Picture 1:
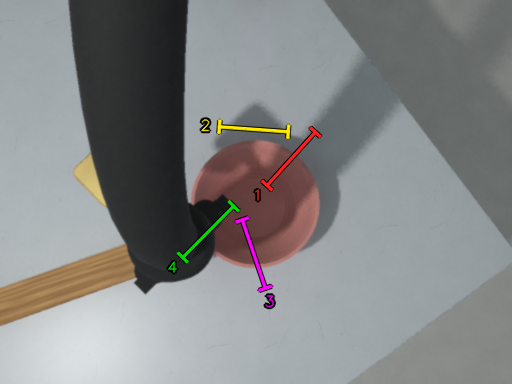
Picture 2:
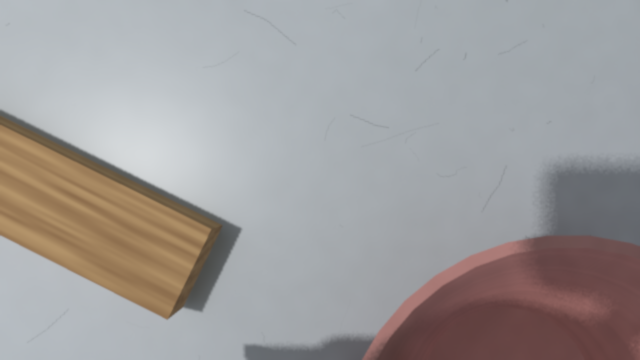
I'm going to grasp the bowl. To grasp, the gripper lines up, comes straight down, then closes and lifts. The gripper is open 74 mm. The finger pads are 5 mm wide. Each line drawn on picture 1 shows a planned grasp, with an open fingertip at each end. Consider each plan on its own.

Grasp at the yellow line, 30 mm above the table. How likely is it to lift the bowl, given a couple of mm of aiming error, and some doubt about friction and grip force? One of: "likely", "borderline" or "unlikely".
unlikely

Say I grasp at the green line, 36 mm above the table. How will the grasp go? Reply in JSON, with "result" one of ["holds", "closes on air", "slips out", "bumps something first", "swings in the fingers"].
{"result": "swings in the fingers"}
